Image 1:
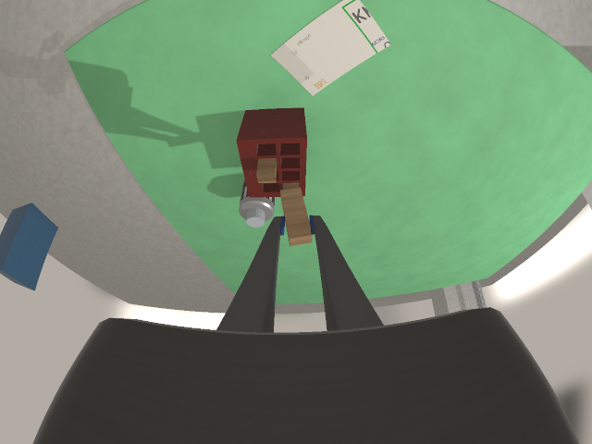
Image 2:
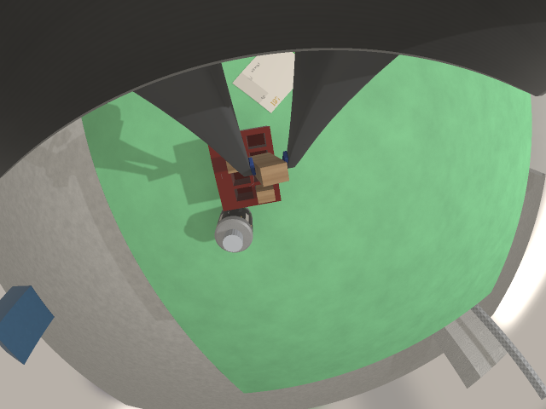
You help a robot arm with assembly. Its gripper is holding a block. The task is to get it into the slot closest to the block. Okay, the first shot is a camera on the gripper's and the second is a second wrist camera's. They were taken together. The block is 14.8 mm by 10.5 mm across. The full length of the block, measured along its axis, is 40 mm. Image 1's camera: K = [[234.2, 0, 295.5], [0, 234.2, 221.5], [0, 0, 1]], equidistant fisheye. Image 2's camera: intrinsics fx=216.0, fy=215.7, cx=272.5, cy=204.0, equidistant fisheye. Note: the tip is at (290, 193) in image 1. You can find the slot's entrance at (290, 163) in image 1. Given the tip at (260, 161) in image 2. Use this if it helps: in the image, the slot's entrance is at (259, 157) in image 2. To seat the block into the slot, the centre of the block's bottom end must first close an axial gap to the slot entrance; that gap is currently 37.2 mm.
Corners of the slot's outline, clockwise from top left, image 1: (280, 158), (300, 157), (300, 168), (281, 168)
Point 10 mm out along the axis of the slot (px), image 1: (290, 171)
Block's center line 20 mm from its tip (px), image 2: (266, 167)
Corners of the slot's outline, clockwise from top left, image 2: (248, 152), (267, 149), (269, 163), (251, 166)
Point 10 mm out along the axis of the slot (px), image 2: (259, 159)
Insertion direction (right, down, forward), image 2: [-0.10, -0.36, 0.93]
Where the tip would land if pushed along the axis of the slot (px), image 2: (258, 154)
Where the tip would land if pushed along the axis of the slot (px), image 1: (290, 160)
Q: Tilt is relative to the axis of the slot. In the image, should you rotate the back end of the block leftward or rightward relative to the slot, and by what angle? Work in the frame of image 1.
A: Leftward, 9°
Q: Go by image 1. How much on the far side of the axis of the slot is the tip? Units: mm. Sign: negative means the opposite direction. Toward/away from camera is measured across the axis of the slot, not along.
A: -3
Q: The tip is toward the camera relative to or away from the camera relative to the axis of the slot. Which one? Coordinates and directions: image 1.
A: Toward
